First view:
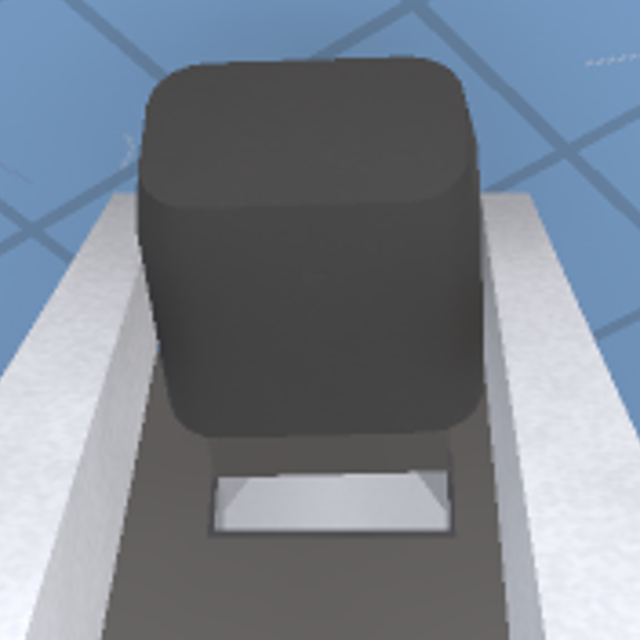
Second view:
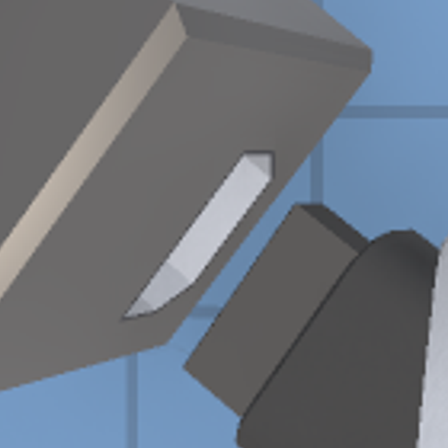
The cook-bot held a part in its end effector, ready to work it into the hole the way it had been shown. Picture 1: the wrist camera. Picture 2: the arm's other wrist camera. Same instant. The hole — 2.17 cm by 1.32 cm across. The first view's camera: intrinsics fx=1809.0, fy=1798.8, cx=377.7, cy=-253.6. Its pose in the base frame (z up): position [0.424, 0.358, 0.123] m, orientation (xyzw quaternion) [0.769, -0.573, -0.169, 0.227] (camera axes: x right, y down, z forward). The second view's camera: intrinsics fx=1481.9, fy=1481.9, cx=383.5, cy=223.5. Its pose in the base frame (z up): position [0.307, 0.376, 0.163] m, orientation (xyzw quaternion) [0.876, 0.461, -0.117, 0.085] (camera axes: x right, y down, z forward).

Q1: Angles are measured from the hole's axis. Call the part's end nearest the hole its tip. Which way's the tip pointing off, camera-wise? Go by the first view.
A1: Away from the camera.
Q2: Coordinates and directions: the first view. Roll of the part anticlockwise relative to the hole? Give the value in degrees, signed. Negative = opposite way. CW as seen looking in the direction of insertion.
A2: 0
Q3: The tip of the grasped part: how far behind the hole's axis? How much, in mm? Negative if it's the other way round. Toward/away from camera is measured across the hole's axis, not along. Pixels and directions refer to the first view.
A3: +0.1
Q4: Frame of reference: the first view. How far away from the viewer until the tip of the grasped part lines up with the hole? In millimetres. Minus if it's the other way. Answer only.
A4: -0.1
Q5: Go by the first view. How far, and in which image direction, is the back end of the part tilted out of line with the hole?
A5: 3° to the left
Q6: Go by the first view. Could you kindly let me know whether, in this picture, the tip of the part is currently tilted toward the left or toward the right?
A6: The tip is tilted toward the right.
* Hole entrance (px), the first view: (333, 468)
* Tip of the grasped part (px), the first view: (333, 414)
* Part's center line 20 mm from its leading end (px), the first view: (319, 277)
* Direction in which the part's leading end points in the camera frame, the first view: [0.05, 0.81, 0.58]
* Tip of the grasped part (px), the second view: (261, 282)
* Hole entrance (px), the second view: (207, 234)
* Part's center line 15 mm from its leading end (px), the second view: (368, 370)
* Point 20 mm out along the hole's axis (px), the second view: (346, 355)
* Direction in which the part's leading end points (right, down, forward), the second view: [-0.76, -0.60, 0.25]
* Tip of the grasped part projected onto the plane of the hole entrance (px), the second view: (207, 235)
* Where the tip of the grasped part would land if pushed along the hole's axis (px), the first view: (334, 467)
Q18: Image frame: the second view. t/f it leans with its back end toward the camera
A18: true
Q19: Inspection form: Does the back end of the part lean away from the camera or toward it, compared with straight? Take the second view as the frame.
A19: The back end leans 4° toward the camera.
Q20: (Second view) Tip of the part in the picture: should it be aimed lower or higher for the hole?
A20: higher
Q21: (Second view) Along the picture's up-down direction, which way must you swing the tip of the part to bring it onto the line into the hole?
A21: Upward
